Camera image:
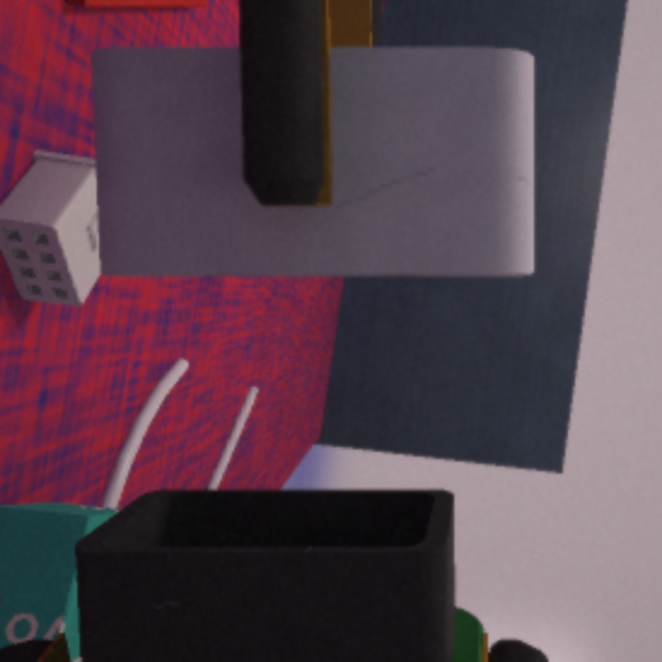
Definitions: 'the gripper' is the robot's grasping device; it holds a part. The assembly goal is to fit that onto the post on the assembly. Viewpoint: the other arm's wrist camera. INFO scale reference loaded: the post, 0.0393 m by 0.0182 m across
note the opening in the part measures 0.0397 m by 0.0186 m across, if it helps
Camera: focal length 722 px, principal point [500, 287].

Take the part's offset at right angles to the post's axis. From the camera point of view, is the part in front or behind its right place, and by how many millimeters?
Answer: In front, 5 mm
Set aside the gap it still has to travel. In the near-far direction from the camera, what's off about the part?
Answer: It's too near the camera.
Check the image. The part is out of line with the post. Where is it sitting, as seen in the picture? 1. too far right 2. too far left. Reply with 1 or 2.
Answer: 1
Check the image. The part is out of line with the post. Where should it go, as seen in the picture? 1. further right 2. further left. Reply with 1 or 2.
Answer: 2
